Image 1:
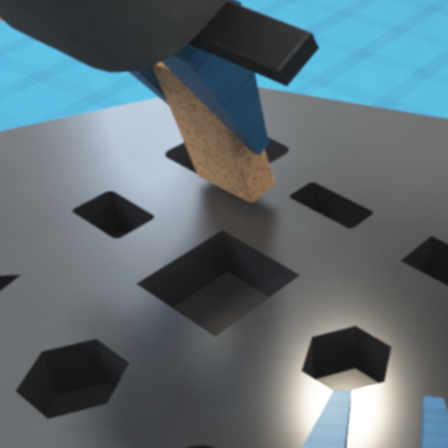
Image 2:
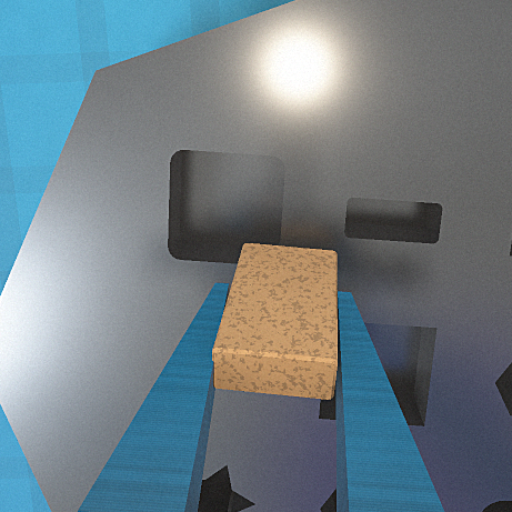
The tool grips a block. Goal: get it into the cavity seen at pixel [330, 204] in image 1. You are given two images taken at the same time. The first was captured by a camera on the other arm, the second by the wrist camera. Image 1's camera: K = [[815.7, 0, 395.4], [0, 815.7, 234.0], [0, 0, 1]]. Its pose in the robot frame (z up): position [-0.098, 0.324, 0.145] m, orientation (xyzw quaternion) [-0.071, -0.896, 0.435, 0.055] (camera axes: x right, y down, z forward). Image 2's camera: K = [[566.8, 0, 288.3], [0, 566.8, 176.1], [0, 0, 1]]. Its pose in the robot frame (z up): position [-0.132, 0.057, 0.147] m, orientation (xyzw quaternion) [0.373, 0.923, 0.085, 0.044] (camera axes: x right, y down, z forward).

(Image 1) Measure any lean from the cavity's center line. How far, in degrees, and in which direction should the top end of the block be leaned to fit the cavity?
10.8° to the right
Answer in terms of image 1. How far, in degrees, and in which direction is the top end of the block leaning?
10.8° to the left
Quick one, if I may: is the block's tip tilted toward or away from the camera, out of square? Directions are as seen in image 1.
Away
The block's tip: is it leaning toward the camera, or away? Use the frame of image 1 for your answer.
away
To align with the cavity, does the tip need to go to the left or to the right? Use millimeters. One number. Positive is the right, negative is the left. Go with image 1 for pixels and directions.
30
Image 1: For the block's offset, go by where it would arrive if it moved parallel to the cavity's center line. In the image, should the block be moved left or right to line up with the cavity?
Right
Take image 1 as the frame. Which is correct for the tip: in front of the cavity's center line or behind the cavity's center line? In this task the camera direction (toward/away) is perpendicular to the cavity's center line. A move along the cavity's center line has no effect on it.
Behind
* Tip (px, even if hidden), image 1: (236, 180)
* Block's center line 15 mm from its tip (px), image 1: (223, 145)
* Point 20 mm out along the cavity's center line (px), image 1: (330, 152)
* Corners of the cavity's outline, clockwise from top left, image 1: (287, 196), (312, 181), (375, 212), (350, 229)
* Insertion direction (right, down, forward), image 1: [-0.04, 0.79, 0.61]
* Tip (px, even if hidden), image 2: (289, 262)
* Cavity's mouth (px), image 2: (393, 220)
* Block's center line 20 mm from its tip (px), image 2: (283, 304)
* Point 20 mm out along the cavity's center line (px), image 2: (405, 241)
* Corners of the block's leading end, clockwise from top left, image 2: (245, 243), (334, 251), (331, 281), (244, 273)
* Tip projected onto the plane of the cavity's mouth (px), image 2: (289, 258)
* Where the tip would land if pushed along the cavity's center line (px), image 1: (237, 189)
